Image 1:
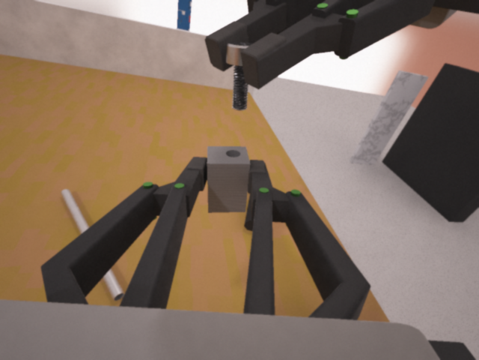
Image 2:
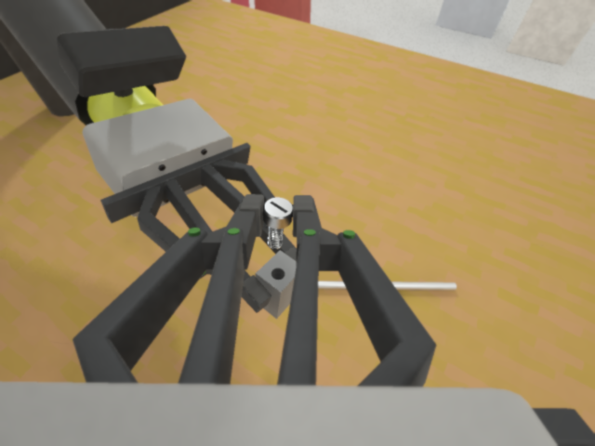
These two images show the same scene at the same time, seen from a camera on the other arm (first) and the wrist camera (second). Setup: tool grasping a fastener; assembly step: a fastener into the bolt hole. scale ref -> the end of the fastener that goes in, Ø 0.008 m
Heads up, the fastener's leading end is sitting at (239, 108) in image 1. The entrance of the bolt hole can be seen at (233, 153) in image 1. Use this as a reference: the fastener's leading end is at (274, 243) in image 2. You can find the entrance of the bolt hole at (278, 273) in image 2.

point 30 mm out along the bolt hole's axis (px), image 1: (235, 103)
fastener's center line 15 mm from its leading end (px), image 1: (241, 77)
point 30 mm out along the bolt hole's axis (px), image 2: (281, 244)
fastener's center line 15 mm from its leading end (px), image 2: (276, 226)
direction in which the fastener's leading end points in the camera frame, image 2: [-0.12, 0.67, 0.73]
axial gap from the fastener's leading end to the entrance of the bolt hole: 29.0 mm
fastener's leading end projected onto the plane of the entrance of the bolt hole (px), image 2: (271, 272)
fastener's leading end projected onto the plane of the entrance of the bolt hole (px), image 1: (236, 156)
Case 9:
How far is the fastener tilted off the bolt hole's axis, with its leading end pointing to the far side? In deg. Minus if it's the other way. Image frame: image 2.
0
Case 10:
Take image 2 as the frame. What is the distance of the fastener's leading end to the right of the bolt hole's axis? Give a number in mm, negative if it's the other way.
-4.0
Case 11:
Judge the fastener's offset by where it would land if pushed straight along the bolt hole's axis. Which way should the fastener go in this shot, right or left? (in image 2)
It should go right.
